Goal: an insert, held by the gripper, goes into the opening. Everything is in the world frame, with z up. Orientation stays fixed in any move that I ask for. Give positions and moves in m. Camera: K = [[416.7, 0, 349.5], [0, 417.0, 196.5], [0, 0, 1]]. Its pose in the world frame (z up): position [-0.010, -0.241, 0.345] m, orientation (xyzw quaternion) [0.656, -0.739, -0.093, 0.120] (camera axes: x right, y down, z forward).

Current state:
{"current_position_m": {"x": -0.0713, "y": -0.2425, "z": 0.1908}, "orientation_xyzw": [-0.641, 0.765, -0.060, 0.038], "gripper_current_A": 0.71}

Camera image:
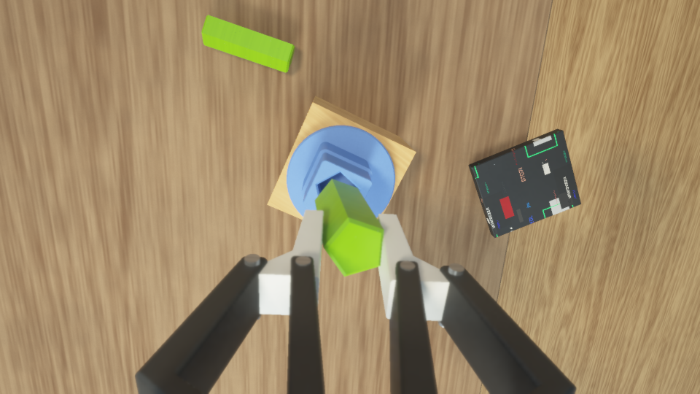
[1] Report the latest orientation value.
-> [-0.641, 0.765, -0.060, 0.038]
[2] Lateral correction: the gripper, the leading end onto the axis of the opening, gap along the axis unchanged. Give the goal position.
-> {"x": -0.0760, "y": -0.2425, "z": 0.1908}
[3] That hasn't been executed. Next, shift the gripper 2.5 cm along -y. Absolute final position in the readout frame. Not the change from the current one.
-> {"x": -0.0713, "y": -0.2675, "z": 0.1908}
